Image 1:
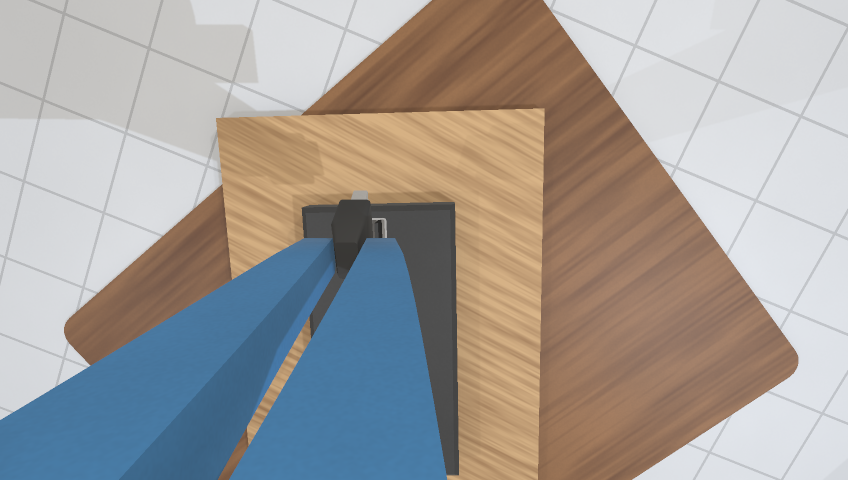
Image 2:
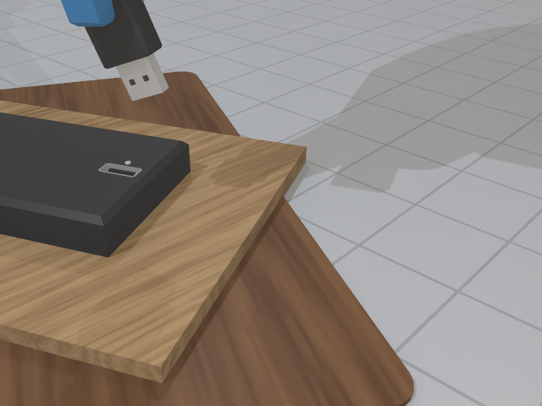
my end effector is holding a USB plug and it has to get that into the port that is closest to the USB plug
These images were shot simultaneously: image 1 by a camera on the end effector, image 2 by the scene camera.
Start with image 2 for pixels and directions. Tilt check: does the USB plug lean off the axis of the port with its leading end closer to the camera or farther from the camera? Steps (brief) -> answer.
If it were straight, the USB plug would be seen about 69° from end-on
It's seen about 80° from end-on
Its rear end leans 80 - 69 = 11° farther from the camera, so its leading end points closer to the camera
Answer: closer

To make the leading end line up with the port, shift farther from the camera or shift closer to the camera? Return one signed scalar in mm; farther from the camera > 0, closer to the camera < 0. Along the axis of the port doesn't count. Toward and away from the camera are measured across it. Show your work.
Leading end at [150, 94], port at [120, 170]
Gap along the axis ≈ 28.3 mm
Pushed straight in, it lands at [158, 175]
Its miss has a component of 8.7 px closer to the camera
Scale that way ≈ 1.38 px/mm
Offset = 8.7 / 1.38 = 6.3 mm
Answer: +6.3

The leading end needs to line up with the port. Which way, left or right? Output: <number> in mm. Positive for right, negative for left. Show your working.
Leading end at [150, 94], port at [120, 170]
Gap along the axis ≈ 28.3 mm
Pushed straight in, it lands at [158, 175]
Its miss has a component of 37.1 px right
Scale that way ≈ 3.05 px/mm
Offset = 37.1 / 3.05 = 12.2 mm
Answer: -12.2

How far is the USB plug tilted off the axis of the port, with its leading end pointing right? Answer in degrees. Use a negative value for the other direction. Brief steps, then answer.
Leading end at [150, 94]
20 mm back along its center line: [122, 33]
If it were straight, that would be at [144, 30]
The difference has a component of 22.3 px left
At about 3.45 px/mm, that's 22.3 / 3.45 = 6.5 mm
Its rear end leans asin(6.5 / 20) = 19° that way, so its leading end points right
Answer: +19

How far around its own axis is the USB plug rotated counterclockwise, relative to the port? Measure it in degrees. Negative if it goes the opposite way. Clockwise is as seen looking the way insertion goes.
-2
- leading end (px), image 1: [361, 207]
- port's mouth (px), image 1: [378, 235]
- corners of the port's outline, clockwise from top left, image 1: [371, 219], [384, 219], [385, 251], [373, 251]
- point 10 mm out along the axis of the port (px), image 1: [374, 239]
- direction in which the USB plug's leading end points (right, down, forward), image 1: [0.00, -0.52, 0.85]
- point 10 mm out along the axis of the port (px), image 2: [116, 143]
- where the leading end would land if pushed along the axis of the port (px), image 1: [374, 200]

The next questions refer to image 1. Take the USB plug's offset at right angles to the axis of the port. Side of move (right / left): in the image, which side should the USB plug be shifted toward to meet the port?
Right

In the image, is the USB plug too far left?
Yes
